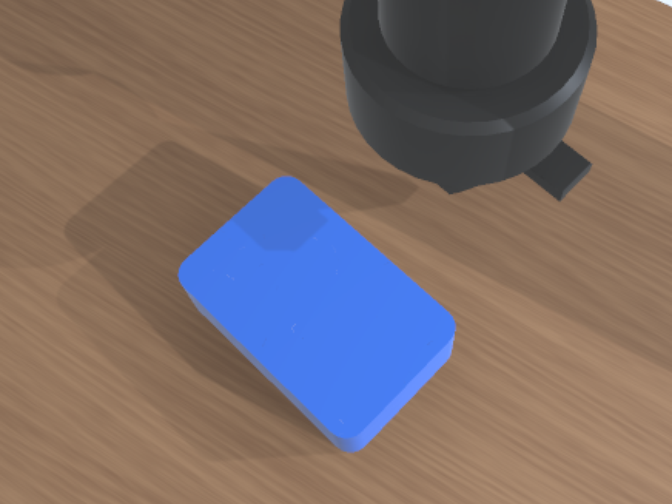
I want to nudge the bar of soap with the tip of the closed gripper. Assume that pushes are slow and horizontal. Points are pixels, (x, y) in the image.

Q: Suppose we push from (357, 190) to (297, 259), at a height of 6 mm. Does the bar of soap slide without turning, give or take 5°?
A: No
